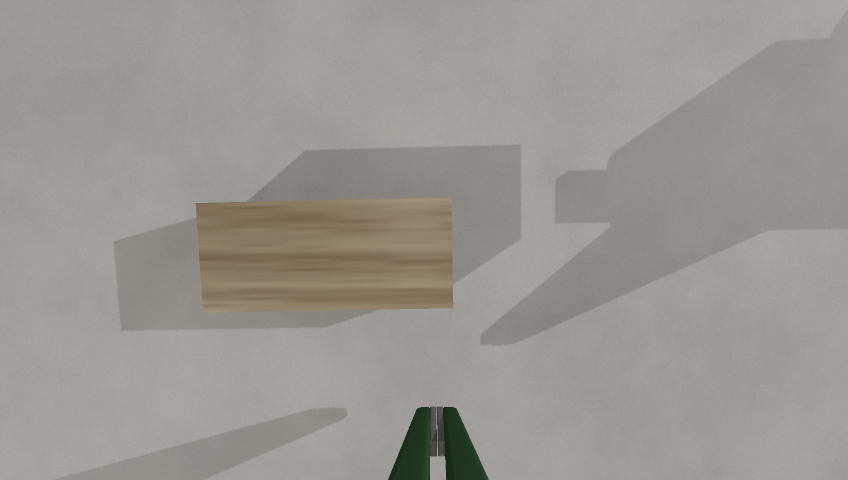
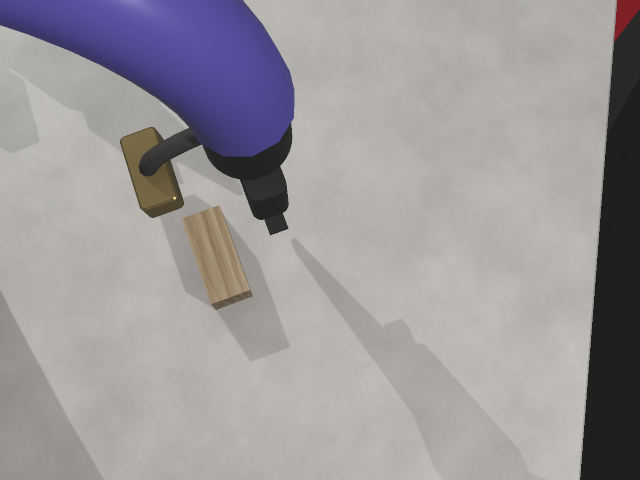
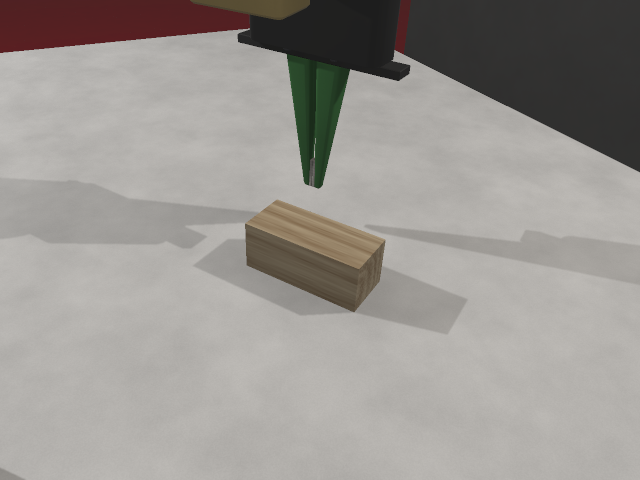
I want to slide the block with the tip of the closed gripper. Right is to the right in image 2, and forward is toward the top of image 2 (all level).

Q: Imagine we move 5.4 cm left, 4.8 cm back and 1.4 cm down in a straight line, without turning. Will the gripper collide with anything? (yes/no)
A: yes
